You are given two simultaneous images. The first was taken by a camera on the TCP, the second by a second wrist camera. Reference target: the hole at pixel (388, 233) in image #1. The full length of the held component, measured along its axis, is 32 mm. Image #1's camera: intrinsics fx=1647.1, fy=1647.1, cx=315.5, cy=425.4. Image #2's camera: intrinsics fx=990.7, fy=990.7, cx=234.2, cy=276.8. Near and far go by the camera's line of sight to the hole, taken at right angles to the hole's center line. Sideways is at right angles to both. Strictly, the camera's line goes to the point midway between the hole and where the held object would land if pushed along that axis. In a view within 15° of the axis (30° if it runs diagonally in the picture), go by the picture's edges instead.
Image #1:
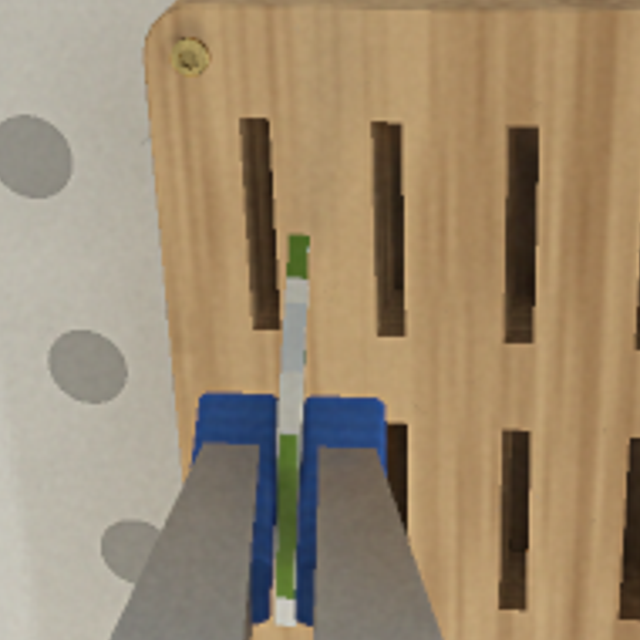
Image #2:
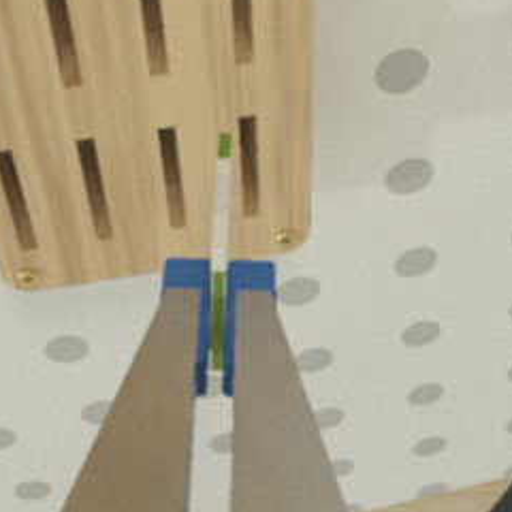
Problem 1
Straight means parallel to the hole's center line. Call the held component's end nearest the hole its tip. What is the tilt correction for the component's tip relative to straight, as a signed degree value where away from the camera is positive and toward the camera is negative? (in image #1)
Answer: +4.9°
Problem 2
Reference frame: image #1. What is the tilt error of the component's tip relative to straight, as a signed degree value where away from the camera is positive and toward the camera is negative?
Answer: -4.9°
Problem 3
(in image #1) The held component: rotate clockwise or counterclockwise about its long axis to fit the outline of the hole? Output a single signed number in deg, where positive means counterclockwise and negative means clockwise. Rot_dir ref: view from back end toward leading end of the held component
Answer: +4.9
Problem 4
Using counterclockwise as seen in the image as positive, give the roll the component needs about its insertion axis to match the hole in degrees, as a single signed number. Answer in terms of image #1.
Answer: 4.9
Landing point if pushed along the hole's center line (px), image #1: (319, 283)
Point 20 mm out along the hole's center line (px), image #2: (186, 258)
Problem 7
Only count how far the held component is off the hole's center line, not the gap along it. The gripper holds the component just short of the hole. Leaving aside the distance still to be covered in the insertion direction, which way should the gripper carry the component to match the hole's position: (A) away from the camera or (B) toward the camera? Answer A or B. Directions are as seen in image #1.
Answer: B
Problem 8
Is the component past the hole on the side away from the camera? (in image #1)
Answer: Yes
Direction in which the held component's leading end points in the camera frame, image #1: [0.02, -0.63, 0.78]
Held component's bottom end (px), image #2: (223, 192)
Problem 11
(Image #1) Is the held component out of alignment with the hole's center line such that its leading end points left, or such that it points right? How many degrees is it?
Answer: Left, 12.9°
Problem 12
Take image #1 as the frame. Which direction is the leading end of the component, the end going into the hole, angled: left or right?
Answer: left
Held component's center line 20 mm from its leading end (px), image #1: (290, 450)
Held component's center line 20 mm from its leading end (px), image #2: (220, 263)
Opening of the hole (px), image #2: (172, 180)
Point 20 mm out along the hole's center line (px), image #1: (356, 310)
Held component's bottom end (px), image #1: (296, 330)
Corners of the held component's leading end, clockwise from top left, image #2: (218, 131), (231, 132), (228, 248), (216, 247)
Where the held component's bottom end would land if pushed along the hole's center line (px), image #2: (213, 147)
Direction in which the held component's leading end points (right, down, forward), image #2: [0.02, -0.63, 0.78]
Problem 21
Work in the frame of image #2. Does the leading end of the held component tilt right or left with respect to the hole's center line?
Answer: Right
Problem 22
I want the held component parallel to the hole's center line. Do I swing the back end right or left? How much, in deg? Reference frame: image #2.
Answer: Right, 9.1°
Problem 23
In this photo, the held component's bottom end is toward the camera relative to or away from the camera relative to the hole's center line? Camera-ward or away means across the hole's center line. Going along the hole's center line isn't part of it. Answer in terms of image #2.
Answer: Toward
